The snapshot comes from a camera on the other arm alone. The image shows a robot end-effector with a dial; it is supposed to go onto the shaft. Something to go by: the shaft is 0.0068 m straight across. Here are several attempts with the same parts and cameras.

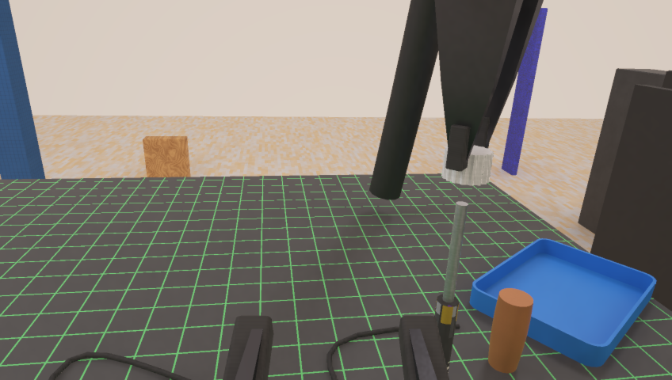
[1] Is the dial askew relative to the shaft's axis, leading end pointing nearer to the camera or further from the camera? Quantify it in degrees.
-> 2 deg nearer
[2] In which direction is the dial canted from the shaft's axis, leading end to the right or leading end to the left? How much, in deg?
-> 0 deg
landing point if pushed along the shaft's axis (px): (461, 205)

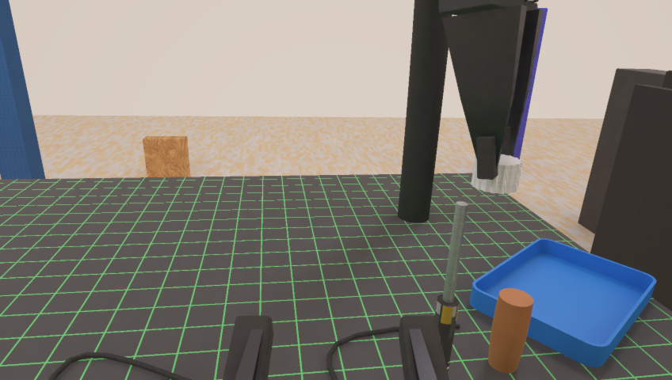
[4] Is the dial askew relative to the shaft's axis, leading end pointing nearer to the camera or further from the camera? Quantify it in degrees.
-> 1 deg nearer
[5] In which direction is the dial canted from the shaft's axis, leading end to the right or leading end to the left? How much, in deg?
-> 1 deg right
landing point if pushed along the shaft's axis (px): (491, 201)
